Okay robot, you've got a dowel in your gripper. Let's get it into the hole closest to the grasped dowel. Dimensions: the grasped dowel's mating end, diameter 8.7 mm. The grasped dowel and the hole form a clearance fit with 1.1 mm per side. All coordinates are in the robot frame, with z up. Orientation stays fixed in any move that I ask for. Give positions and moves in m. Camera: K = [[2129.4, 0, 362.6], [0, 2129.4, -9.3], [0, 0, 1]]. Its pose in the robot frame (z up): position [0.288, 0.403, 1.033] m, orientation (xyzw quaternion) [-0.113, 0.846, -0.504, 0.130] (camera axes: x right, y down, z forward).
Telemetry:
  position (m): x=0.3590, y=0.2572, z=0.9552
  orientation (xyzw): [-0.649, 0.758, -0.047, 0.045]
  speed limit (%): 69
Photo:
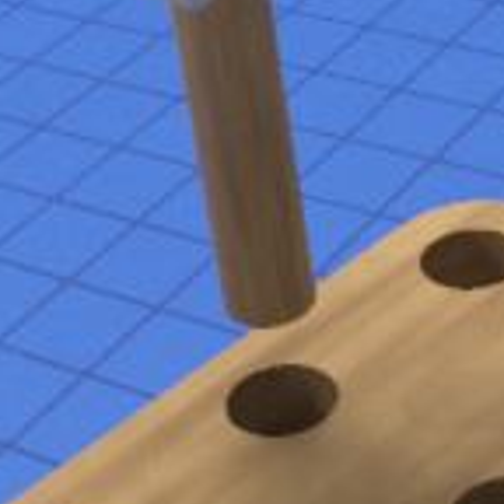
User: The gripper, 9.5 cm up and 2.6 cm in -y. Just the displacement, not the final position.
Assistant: x=0.0000, y=-0.0260, z=0.0950
